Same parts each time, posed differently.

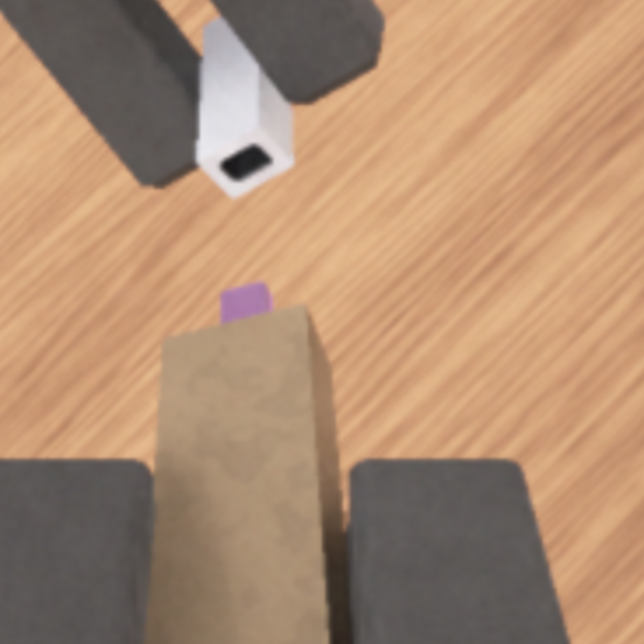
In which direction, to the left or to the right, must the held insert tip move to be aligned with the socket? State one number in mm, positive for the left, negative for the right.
+0.2
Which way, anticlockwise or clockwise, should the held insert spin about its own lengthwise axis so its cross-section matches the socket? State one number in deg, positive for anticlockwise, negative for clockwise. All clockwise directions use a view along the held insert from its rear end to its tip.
+19
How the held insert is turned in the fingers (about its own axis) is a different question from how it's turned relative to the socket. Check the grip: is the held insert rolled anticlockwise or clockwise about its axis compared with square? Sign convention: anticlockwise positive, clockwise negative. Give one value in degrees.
+17
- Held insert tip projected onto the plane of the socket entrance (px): (247, 125)
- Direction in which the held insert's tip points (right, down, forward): [0.00, -0.50, 0.86]

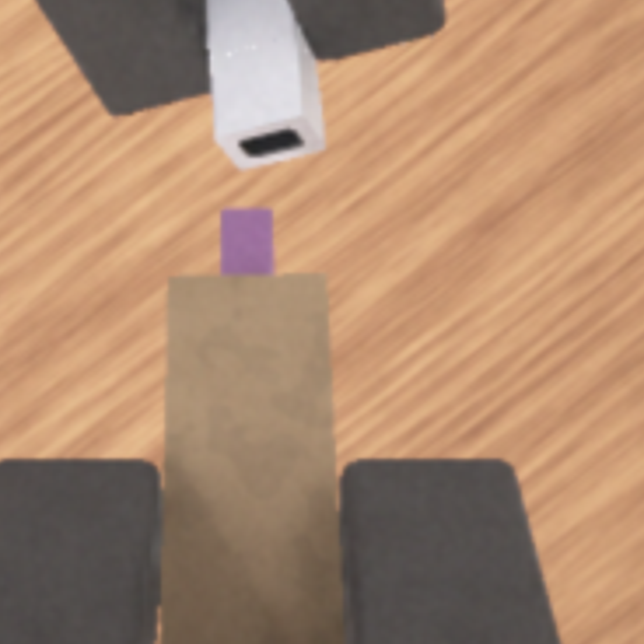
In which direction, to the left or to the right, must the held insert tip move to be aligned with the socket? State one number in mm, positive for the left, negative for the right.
-2.6
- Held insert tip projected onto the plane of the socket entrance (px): (241, 146)
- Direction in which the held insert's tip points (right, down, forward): [-0.01, -0.83, 0.56]

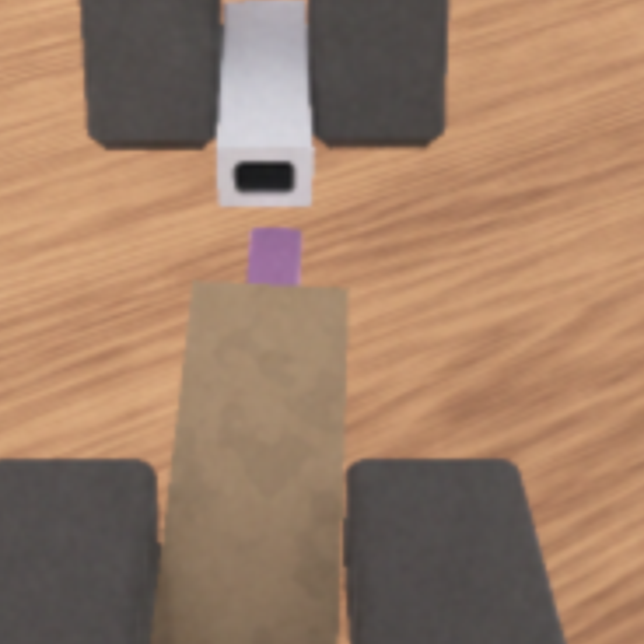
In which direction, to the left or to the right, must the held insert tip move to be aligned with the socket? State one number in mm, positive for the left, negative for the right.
+1.0
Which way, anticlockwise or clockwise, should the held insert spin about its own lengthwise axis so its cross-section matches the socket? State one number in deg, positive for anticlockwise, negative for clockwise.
0
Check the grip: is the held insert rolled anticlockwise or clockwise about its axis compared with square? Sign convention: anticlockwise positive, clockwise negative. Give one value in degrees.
+1
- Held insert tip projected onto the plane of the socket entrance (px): (276, 211)
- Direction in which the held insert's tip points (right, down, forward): [0.08, -0.74, 0.66]

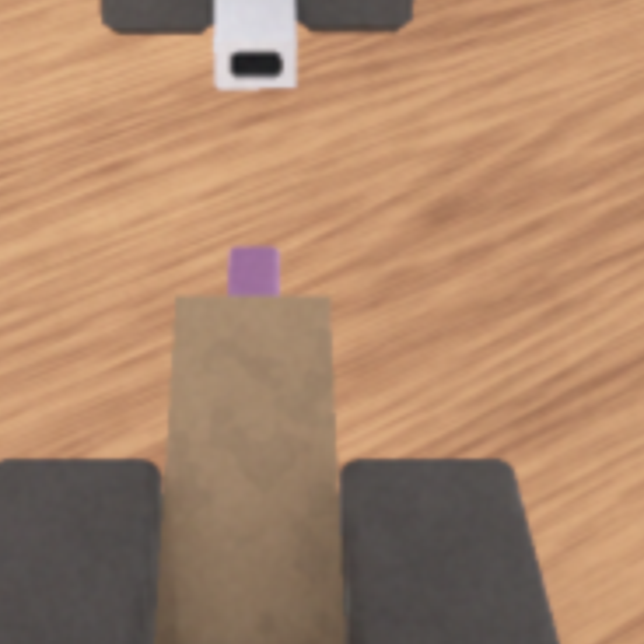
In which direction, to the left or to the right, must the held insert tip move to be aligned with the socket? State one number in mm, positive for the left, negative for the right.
0.0
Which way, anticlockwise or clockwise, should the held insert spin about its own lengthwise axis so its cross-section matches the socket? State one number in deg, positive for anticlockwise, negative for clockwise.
0
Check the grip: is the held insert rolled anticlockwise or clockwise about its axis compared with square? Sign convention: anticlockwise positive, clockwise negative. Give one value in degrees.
0
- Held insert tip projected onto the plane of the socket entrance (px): (255, 64)
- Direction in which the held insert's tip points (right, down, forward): [0.02, -0.66, 0.75]

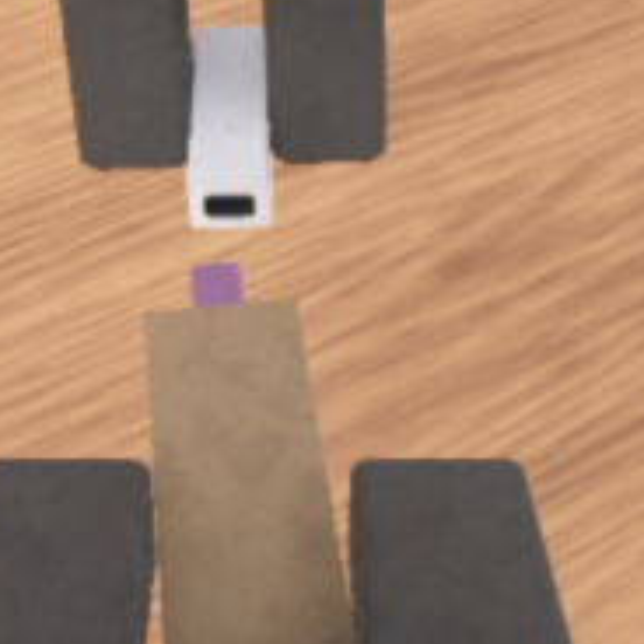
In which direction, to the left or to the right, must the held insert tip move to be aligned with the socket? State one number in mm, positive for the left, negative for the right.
-1.2
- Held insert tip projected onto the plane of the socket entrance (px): (219, 137)
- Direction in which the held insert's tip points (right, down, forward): [-0.10, -0.60, 0.80]

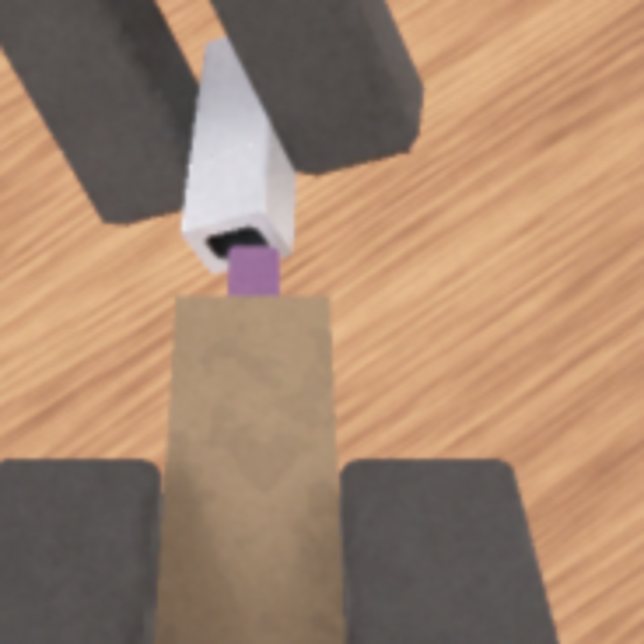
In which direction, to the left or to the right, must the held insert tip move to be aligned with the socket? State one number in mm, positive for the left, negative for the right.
+1.6
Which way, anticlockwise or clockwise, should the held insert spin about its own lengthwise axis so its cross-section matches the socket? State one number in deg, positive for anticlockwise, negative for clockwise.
+24
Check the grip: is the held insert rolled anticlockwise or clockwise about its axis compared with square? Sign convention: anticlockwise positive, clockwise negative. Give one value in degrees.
0
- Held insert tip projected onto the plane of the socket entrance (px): (255, 239)
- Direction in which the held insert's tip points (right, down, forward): [0.02, -0.66, 0.75]

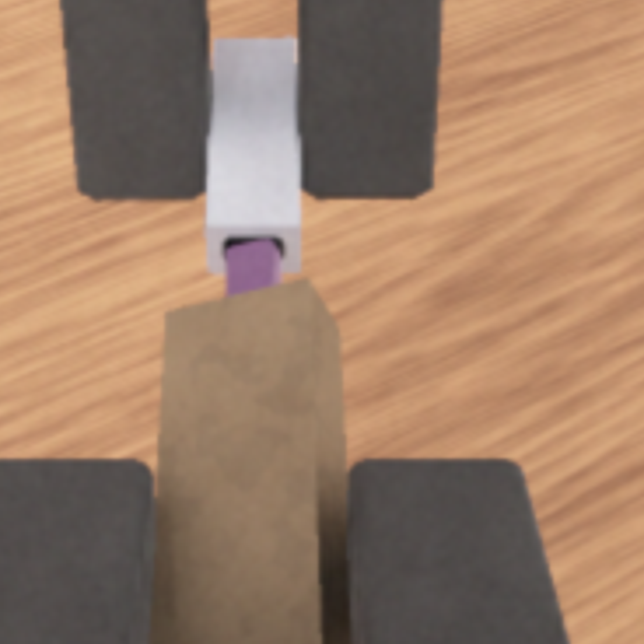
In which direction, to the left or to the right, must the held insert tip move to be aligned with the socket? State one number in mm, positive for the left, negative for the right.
0.0
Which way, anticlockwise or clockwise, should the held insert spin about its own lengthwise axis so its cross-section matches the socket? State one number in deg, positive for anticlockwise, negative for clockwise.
-21
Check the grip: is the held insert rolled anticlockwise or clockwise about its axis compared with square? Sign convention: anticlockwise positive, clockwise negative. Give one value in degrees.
+21
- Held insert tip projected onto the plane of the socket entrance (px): (253, 250)
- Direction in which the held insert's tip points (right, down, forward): [0.01, -0.68, 0.73]

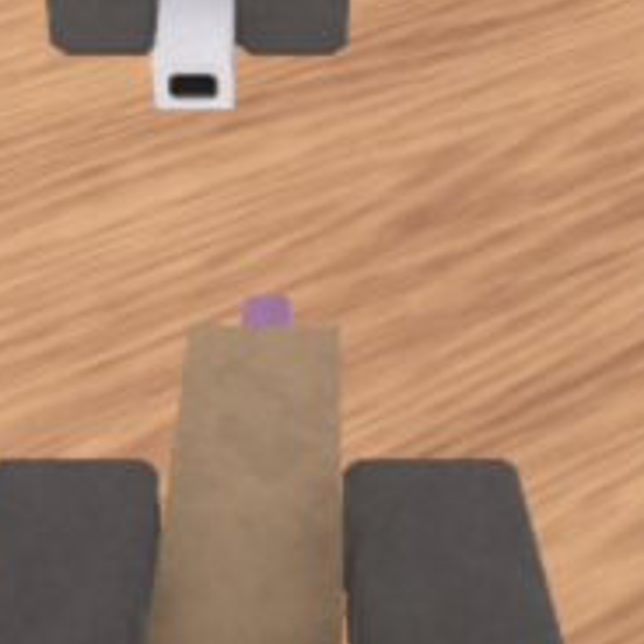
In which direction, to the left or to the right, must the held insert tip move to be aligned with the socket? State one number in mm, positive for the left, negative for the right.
+8.1
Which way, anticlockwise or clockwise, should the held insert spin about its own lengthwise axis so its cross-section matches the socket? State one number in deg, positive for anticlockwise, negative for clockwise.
0
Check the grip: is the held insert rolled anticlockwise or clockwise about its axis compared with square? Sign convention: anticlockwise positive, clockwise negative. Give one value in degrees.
0
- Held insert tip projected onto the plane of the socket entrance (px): (270, 87)
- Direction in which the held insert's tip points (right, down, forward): [0.06, -0.46, 0.89]
